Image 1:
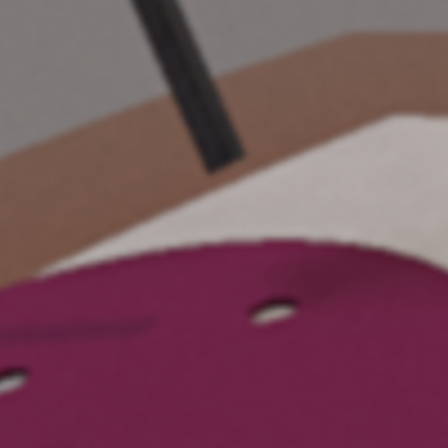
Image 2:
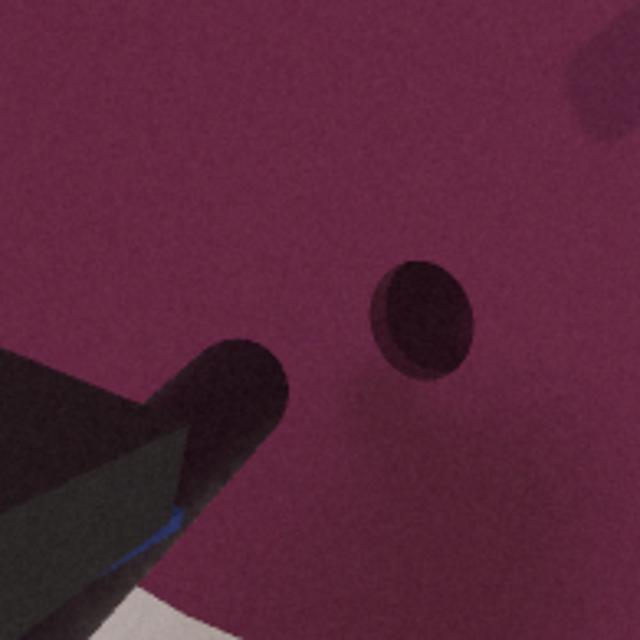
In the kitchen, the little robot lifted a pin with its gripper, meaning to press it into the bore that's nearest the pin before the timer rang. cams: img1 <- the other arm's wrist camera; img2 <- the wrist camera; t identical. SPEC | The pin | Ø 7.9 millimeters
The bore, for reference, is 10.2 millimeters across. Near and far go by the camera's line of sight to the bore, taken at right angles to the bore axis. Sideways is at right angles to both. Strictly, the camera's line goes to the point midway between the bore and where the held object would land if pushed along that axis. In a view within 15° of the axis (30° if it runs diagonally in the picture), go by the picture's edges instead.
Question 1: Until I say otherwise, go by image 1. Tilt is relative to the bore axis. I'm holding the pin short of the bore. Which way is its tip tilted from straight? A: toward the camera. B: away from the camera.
A
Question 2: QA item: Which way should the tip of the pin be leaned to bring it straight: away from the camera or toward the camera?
The tip should be leaned 17° away from the camera.
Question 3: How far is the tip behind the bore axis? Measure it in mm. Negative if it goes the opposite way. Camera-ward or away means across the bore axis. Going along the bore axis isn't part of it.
-0.6
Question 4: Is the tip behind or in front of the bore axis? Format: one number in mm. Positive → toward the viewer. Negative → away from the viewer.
0.6
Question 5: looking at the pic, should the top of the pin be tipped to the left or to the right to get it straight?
right
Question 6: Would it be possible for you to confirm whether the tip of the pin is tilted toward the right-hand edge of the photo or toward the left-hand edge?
It is tilted toward the right-hand edge.
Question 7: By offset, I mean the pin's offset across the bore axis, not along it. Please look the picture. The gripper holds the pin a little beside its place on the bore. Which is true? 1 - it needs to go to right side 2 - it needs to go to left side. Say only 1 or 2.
1
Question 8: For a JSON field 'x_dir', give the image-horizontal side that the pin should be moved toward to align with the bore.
right
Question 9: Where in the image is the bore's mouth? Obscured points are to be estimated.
(272, 308)
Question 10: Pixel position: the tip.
(228, 165)
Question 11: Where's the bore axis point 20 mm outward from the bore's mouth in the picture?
(251, 205)
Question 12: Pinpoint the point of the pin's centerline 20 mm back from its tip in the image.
(182, 64)
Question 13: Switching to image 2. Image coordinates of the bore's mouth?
(421, 320)
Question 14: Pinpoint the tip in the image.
(234, 393)
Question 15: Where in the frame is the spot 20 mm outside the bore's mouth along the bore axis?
(289, 394)
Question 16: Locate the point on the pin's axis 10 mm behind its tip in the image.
(200, 428)
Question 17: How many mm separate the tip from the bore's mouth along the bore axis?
28.2 mm
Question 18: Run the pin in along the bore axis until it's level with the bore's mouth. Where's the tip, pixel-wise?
(428, 288)
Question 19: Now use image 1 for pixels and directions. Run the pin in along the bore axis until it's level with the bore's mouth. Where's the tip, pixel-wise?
(258, 312)
